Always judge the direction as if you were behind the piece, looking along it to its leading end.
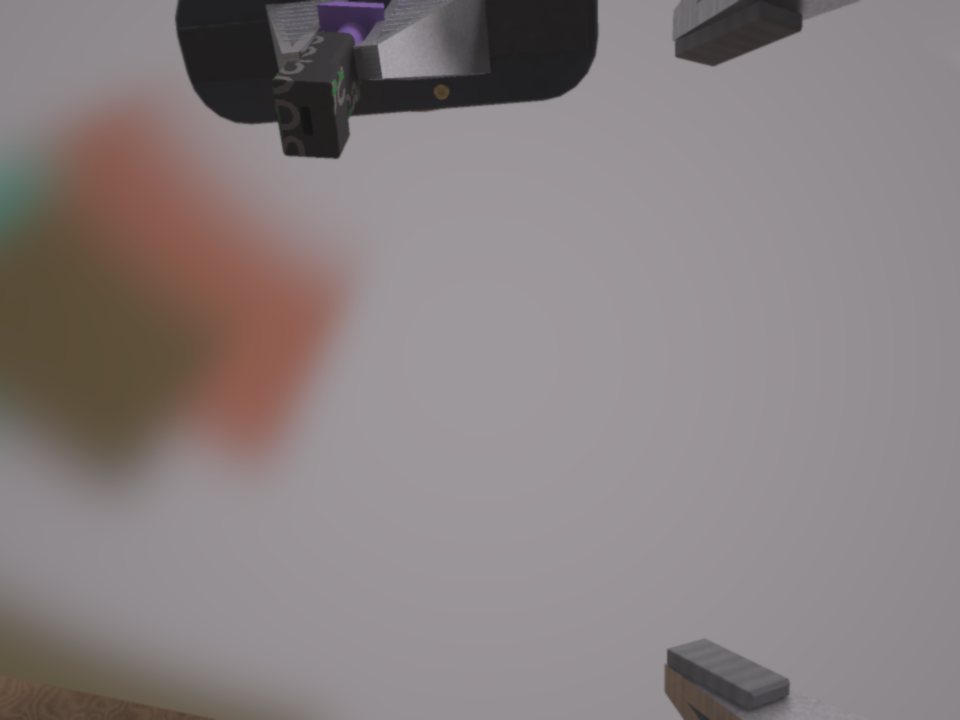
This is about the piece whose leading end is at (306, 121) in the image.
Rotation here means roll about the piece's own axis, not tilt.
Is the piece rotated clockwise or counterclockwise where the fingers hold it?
Counterclockwise

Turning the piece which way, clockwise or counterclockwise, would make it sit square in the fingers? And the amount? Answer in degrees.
7 deg clockwise
